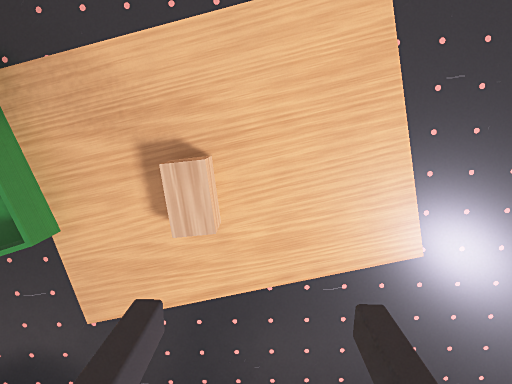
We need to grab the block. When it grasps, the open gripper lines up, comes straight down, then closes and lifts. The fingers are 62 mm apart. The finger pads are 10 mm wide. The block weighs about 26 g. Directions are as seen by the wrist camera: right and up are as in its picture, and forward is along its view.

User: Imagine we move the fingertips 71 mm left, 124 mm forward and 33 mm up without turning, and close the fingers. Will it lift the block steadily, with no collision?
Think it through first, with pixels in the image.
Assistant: Open fingertips: (121, 202) and (203, 203)
Their height above the table: 7 mm
Way in: a finger hits the block at (200, 218).
Answer: No.
